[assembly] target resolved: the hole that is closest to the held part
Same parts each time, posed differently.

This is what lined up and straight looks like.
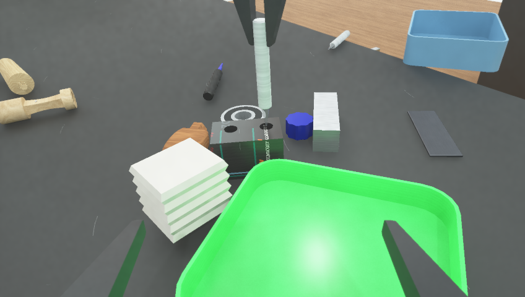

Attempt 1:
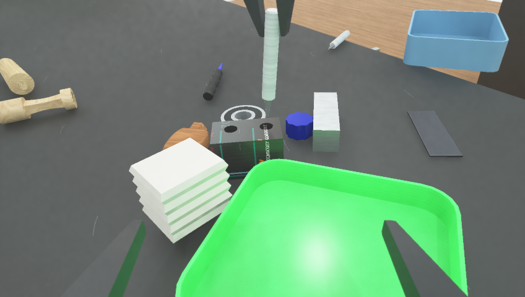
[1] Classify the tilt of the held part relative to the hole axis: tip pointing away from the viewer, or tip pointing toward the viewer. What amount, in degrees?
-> 2.9 degrees away
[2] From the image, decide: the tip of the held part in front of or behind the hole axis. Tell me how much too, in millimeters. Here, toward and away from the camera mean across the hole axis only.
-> 3.0 mm behind
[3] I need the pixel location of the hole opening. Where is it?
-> (266, 126)
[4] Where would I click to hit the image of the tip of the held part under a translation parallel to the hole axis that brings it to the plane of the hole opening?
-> (267, 124)
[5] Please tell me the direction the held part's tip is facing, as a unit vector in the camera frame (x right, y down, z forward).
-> [-0.04, 0.80, 0.60]
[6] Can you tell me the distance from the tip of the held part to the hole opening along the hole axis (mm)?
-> 7.4

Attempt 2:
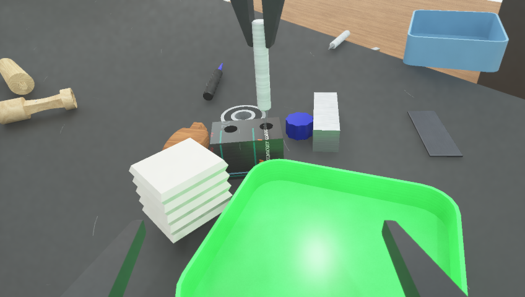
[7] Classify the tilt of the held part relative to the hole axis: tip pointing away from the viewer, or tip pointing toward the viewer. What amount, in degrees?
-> 0.1 degrees toward
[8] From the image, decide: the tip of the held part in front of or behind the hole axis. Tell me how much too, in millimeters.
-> 1.5 mm in front
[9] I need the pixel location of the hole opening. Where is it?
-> (266, 126)
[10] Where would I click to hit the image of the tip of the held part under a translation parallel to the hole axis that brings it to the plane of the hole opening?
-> (265, 127)
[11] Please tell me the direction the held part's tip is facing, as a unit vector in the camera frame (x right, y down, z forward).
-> [0.05, 0.82, 0.56]
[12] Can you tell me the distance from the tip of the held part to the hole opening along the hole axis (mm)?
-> 0.3

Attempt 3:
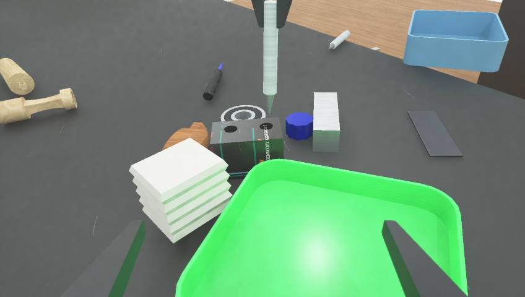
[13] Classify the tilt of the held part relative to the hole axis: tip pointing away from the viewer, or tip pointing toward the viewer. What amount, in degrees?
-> 7.5 degrees toward
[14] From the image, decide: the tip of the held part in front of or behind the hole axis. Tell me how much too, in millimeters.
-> 0.4 mm behind
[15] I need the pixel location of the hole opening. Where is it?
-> (266, 126)
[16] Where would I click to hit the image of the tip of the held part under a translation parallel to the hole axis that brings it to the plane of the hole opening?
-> (270, 125)
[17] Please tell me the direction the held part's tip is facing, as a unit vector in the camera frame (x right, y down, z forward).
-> [-0.01, 0.89, 0.45]
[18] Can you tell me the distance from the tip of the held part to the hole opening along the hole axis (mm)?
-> 11.1

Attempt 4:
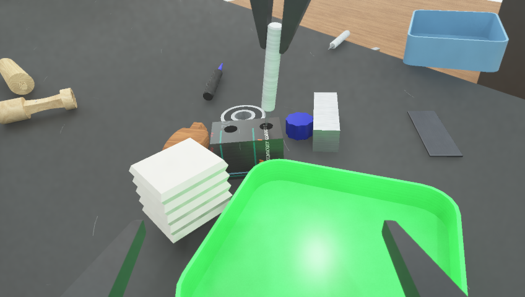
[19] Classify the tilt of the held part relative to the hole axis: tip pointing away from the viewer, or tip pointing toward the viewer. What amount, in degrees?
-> 8.6 degrees away
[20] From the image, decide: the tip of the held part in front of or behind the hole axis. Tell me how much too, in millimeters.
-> 1.4 mm in front
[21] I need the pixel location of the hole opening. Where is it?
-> (266, 126)
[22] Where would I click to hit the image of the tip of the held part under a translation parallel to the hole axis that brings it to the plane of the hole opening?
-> (266, 127)
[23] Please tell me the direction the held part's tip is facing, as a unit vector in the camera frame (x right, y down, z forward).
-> [-0.07, 0.73, 0.68]
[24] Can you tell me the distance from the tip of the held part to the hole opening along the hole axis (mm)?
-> 1.8

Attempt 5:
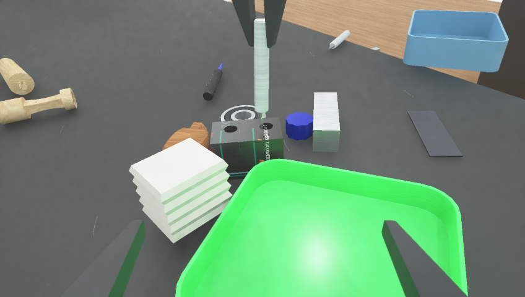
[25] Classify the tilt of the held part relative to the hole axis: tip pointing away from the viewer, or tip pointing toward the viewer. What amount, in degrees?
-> 3.3 degrees toward
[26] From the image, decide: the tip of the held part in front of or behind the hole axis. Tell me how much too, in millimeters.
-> 9.0 mm in front
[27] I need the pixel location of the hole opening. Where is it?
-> (266, 126)
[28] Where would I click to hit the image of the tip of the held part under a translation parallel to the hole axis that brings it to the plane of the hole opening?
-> (261, 132)
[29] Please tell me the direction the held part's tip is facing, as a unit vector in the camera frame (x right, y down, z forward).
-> [0.00, 0.86, 0.52]
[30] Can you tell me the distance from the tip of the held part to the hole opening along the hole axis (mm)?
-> 2.0

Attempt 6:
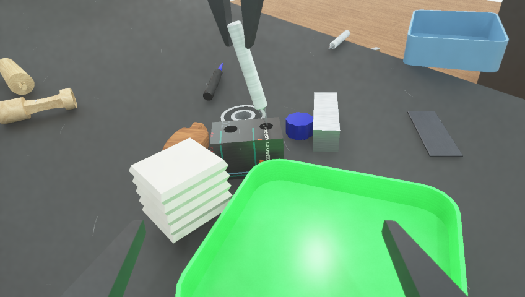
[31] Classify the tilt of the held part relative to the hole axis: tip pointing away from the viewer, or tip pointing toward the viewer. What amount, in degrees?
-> 5.9 degrees toward
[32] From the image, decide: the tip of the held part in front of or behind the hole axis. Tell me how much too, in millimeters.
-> 0.3 mm behind
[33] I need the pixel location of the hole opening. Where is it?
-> (266, 126)
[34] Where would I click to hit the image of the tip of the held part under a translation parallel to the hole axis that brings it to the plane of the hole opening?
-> (267, 126)
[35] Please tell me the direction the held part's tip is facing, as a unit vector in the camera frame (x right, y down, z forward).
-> [0.29, 0.84, 0.46]
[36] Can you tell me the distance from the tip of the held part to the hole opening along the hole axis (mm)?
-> 0.3

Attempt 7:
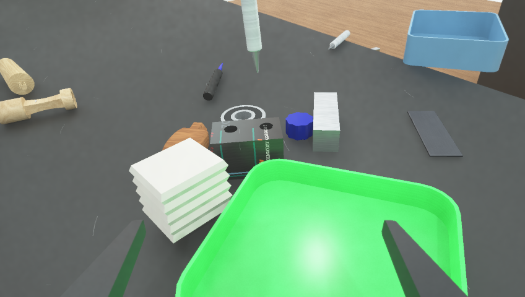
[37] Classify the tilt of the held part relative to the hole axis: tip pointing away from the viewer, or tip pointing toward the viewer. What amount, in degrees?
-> 2.4 degrees toward
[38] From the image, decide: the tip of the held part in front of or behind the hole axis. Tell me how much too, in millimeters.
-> 2.9 mm in front
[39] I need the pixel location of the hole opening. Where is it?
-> (266, 126)
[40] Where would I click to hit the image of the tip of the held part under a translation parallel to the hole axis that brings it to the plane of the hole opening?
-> (261, 128)
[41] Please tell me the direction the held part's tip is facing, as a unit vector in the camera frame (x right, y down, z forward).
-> [0.11, 0.84, 0.53]
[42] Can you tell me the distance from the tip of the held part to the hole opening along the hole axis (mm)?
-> 48.7
